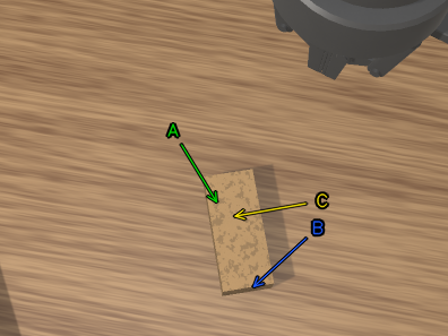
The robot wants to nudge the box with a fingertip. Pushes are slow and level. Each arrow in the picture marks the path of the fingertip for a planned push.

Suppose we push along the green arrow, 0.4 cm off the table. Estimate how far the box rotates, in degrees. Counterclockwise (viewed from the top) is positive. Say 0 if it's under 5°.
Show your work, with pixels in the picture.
The push goes from (181, 144) to (216, 201).
In the picture, it goes mostly down.
The center of mass is at (237, 232).
The push's line passes through the center of mass.
Pushing down, through the center of mass, slides it with almost no turn.
Answer: 0
